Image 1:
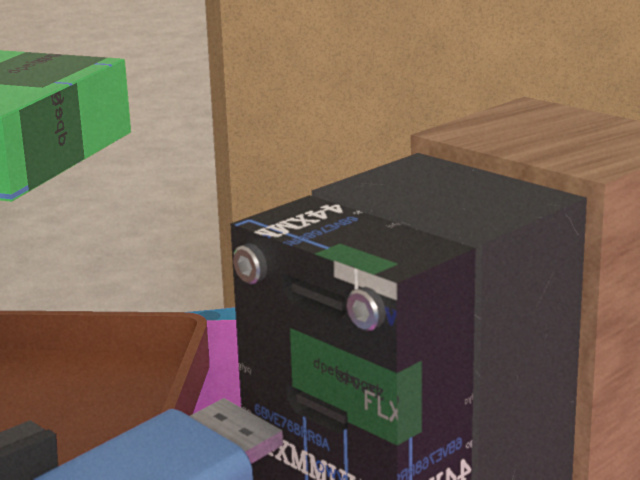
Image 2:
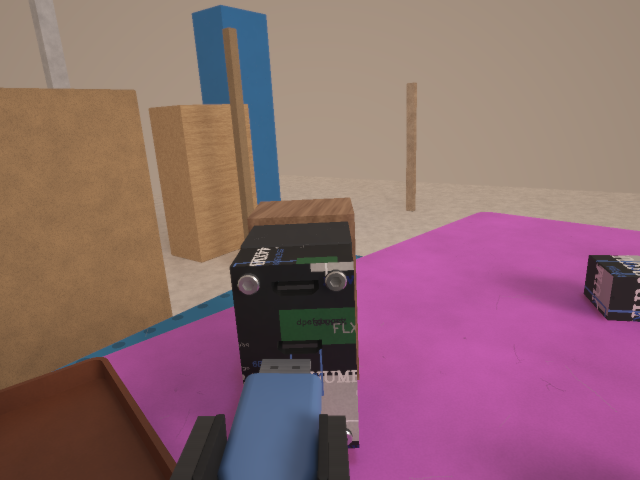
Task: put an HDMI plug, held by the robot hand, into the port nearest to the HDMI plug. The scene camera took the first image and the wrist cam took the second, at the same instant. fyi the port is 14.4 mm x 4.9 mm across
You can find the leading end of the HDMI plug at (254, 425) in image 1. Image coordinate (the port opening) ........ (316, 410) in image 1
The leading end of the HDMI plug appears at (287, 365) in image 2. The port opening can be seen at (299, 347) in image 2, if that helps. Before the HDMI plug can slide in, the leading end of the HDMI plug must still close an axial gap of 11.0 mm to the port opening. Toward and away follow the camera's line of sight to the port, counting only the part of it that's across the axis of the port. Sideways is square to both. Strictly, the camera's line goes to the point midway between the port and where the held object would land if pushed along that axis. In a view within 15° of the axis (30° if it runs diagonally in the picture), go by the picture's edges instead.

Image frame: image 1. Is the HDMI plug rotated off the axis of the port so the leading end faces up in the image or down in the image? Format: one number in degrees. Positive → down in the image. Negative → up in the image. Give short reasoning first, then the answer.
Leading end at (254, 425)
10 mm back along its center line: (206, 451)
If it were straight, that would be at (206, 449)
The difference has a component of 2.4 px down in the image
At about 6.48 px/mm, that's 2.4 / 6.48 = 0.4 mm
Its back end leans asin(0.4 / 10) = 2° that way, so its leading end points up in the image
Answer: -2
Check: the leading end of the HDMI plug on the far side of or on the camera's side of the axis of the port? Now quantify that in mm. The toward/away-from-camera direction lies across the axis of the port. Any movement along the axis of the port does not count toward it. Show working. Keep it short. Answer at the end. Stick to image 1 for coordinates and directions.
Image 1: leading end at (254, 425), port at (316, 410)
Image 2: leading end at (287, 365), port at (299, 347)
Let g be the gap along the axis, d the offset away from image 1's camera, and s the offset downward in image 1
s ≈ -2.4 mm
In image 1 it looks 10.0 mm out along the axis: 0.8 g + 0.6 d = 10.0
In image 2 it looks -3.1 mm across the axis (right is positive): -0.68 d + 0.73 s = -3.1
Solving: g = 11.0 mm, d = 2.0 mm
Answer: 2.0 mm to the far side
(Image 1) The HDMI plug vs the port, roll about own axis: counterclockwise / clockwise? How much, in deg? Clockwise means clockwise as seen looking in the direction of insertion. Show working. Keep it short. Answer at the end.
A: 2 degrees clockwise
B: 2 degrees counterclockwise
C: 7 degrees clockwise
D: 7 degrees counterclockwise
Across its leading end, its midline runs from (253, 413) to (255, 436)
Matched to the port, that would run from (253, 413) to (255, 437)
So it's rolled about 2° clockwise
Answer: A
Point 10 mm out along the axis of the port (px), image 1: (271, 433)
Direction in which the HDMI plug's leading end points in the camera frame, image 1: [0.72, -0.33, 0.62]
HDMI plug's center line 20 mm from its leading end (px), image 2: (279, 414)
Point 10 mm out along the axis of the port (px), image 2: (297, 365)
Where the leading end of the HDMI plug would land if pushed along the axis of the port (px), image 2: (290, 345)
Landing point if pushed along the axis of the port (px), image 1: (304, 400)
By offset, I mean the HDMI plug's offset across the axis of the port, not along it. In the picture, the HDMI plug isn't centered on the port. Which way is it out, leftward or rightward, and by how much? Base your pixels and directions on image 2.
Leftward, 3.1 mm
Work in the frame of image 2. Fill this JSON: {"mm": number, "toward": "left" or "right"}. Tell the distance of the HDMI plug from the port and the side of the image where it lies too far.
{"mm": 3.1, "toward": "left"}
